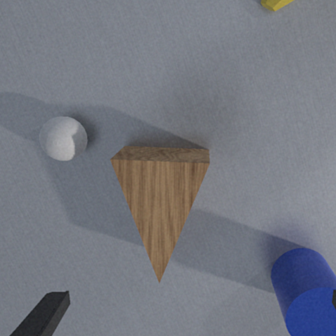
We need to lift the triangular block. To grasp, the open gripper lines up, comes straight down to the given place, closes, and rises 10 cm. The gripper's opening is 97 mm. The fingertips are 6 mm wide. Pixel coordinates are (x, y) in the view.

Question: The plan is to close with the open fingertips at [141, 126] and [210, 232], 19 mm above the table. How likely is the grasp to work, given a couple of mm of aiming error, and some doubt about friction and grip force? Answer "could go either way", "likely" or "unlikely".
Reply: could go either way
